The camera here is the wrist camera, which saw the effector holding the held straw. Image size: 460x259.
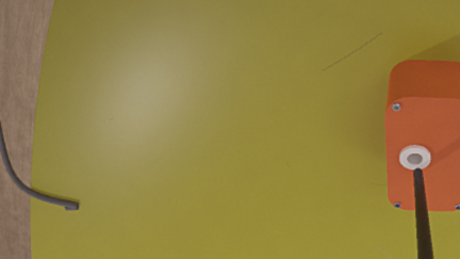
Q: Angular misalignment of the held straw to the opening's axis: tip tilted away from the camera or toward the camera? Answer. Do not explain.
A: Away
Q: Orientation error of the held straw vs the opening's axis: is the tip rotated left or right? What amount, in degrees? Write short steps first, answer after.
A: Tip at x=418, y=172
50 mm back along its center line: x=420, y=203
If it were straight, that would be at x=416, y=253
The difference has a component of 3.1 px right
At about 2.33 px/mm, that's 3.1 / 2.33 = 1.3 mm
Its rear end leans asin(1.3 / 50) = 1° that way, so its tip points left
Final answer: Left, 1°
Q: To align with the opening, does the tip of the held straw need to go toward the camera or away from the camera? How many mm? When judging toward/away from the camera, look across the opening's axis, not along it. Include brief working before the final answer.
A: Tip at x=418, y=172, opening at x=415, y=159
Gap along the axis ≈ 1.4 mm
Pushed straight in, it lands at x=418, y=170
Its miss has a component of 11.4 px away from the camera
Scale that way ≈ 1.38 px/mm
Offset = 11.4 / 1.38 = 8.3 mm
Final answer: Toward, 8.3 mm
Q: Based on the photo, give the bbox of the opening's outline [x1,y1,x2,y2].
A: [406, 153, 423, 164]
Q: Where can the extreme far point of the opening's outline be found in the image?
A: x=414, y=164
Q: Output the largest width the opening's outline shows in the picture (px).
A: 16 px
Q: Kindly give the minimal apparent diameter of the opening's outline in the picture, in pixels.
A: 11 px
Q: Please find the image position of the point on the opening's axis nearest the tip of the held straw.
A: x=414, y=161
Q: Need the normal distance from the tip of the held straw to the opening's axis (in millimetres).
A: 8.4 mm
